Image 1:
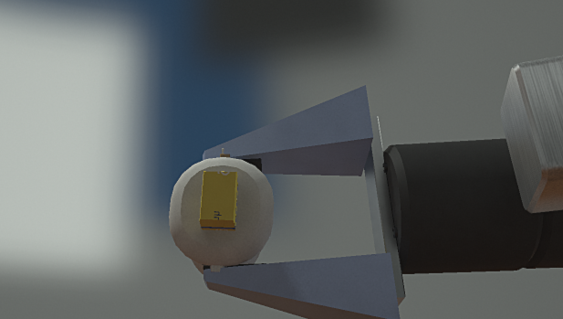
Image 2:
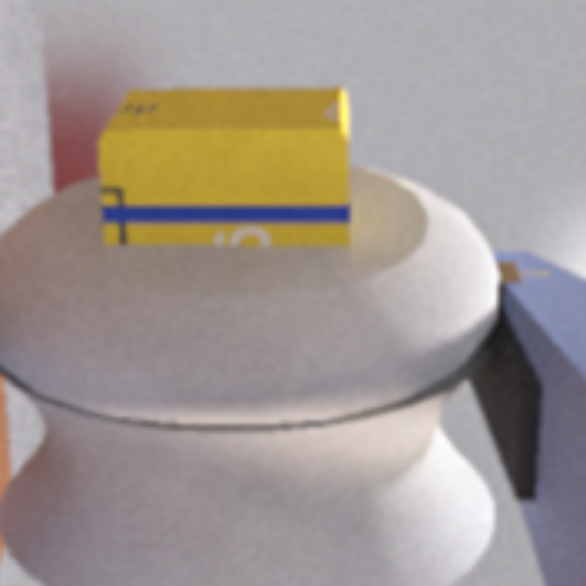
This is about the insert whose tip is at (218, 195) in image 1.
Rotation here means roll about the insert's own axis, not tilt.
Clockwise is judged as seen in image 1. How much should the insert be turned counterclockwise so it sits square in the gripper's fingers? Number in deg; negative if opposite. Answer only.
+4.9
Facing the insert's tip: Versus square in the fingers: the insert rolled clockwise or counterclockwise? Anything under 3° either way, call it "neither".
Clockwise
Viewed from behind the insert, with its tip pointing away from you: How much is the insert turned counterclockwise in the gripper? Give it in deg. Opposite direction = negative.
+4.9
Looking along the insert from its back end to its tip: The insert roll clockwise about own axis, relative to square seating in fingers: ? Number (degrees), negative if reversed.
-4.9
